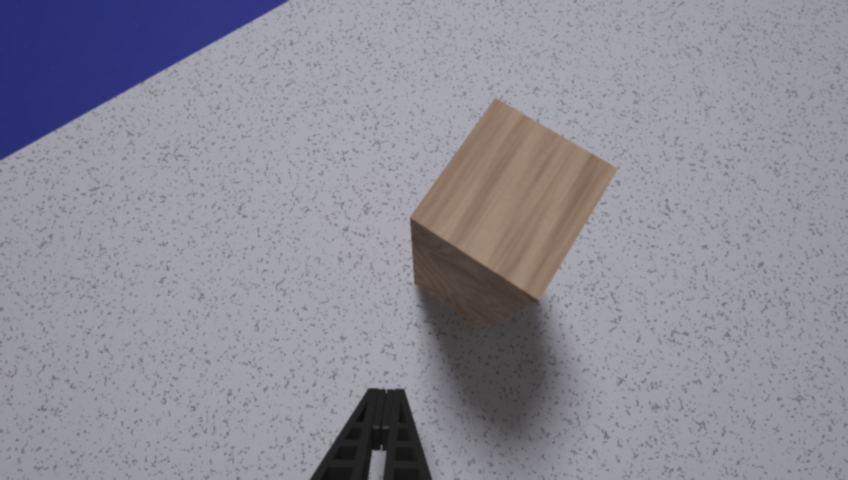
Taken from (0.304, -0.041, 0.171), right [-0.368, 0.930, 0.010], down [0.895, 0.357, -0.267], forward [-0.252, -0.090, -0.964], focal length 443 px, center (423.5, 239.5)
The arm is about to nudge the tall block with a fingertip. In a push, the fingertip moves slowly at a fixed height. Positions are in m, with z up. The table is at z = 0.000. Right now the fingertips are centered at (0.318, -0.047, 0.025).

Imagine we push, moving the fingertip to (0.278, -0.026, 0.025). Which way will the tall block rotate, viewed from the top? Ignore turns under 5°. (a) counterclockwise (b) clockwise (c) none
a
